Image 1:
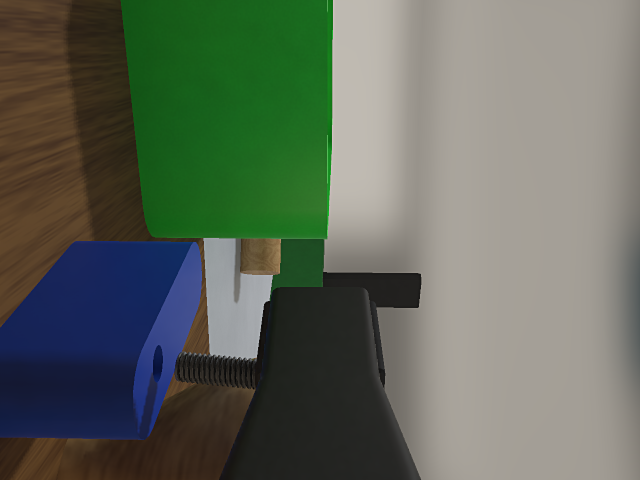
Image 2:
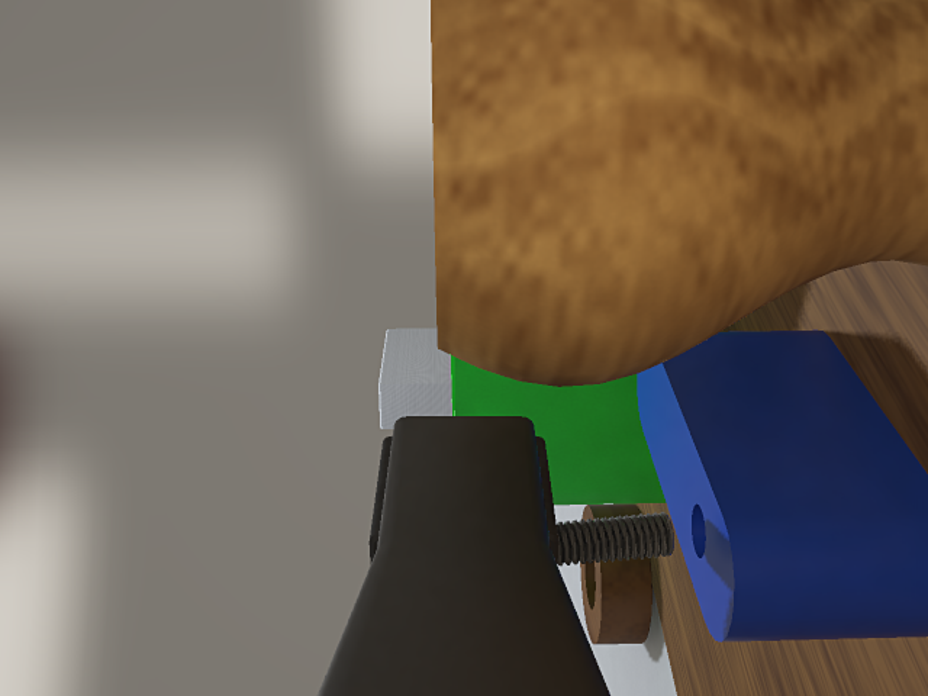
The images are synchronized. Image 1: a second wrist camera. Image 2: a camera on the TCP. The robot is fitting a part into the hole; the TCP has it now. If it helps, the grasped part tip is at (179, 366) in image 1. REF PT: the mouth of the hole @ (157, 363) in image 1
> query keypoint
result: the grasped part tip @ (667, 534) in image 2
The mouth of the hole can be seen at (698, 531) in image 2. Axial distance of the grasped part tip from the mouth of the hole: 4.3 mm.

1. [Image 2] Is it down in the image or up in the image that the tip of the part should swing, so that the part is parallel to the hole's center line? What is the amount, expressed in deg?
Down, 3.7°
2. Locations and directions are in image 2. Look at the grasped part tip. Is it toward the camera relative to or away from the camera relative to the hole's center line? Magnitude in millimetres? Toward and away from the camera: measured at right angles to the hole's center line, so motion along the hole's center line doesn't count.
Toward, 0.5 mm
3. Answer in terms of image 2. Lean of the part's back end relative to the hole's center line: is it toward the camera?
Yes
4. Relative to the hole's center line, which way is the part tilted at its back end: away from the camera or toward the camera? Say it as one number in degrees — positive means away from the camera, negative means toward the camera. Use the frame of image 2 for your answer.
-5.5
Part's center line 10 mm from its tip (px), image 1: (229, 371)
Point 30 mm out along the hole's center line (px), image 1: (311, 365)
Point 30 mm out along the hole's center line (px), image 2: (475, 535)
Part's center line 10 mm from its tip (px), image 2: (594, 540)
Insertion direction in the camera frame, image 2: [1.00, -0.02, 0.02]
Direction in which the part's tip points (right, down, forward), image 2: [0.99, -0.06, 0.13]
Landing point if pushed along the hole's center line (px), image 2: (699, 533)
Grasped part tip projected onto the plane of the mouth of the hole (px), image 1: (157, 366)
